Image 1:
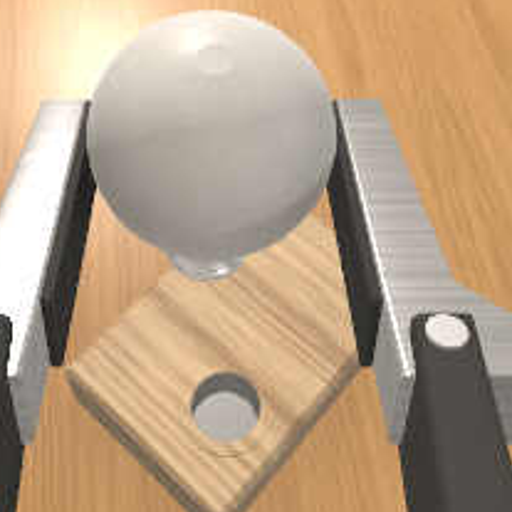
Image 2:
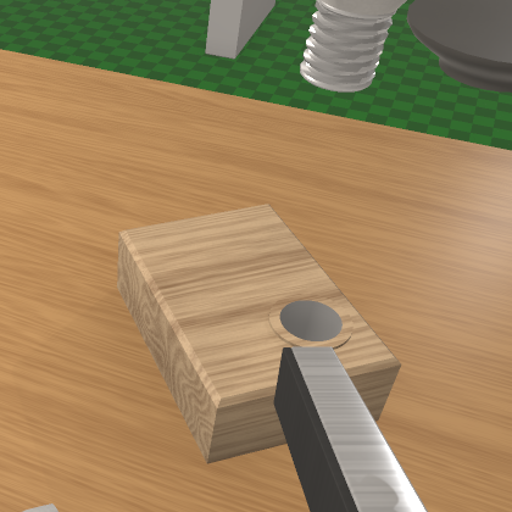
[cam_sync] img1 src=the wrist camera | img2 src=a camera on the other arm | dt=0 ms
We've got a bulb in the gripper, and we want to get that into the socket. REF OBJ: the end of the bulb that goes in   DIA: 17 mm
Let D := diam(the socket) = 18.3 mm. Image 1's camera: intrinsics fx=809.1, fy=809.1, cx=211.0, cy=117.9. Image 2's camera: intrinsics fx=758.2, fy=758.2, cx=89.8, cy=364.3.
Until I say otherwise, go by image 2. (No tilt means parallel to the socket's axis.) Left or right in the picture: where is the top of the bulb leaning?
Right
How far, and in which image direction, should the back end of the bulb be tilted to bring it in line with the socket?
3° to the left
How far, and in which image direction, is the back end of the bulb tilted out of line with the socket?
3° to the right
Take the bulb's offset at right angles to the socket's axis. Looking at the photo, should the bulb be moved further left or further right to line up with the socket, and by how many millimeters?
Further right, 9 mm
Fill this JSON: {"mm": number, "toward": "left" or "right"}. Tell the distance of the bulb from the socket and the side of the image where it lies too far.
{"mm": 9, "toward": "left"}
